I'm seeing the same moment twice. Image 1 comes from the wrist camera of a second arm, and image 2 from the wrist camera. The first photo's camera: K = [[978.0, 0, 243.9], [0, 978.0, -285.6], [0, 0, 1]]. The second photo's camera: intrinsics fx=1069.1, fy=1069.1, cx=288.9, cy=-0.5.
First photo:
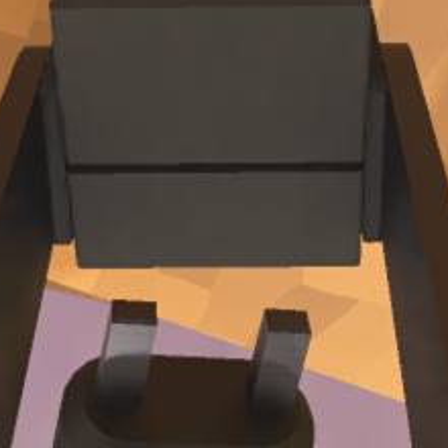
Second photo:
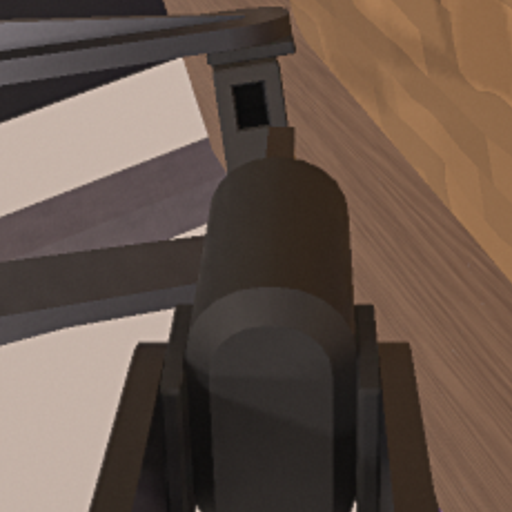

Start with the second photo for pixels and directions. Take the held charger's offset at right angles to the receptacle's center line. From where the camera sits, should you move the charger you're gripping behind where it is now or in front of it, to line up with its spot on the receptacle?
In front

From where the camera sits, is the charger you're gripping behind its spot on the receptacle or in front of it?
Behind

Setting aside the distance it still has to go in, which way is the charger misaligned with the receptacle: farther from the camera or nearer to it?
Farther

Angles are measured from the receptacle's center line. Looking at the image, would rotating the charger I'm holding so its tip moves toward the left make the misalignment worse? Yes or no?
No

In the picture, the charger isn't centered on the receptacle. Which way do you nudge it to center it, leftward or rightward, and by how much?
Leftward, 2.2 mm

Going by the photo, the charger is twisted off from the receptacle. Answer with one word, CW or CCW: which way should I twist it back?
CCW

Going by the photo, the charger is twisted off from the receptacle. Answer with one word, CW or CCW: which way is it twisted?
CW

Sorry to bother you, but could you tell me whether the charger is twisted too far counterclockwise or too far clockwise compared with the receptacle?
Clockwise

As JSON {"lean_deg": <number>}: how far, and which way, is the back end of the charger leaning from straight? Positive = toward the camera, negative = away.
{"lean_deg": -12}

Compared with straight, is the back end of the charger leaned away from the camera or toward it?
Away from the camera
